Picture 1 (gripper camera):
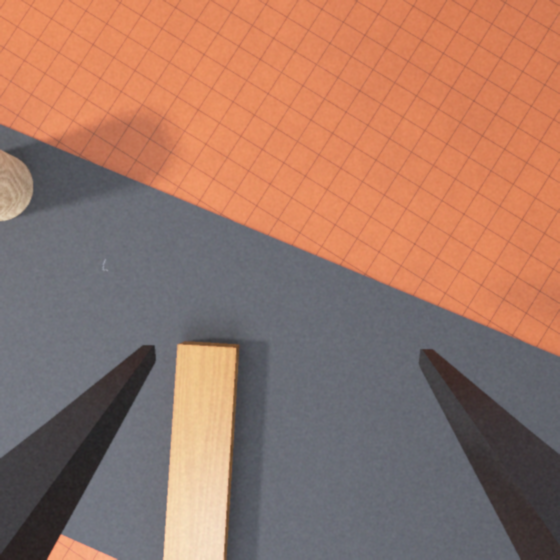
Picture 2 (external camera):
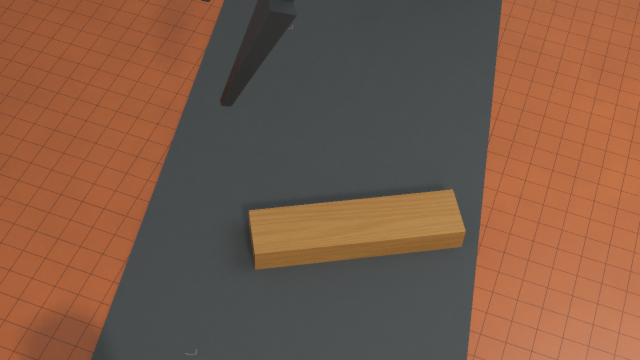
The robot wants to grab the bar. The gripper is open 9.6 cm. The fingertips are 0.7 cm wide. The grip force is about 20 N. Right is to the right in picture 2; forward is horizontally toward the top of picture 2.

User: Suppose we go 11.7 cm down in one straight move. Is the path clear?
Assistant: Yes
